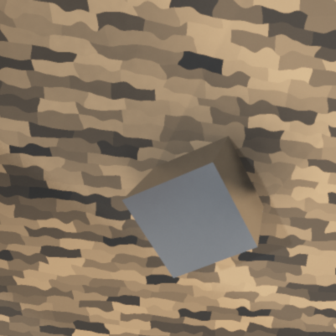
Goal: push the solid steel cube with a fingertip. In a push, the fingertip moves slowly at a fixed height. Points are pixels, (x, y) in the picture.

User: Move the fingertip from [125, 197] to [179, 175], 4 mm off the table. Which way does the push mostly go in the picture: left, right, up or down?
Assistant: right

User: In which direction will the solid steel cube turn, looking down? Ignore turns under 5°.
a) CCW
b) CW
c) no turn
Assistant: b
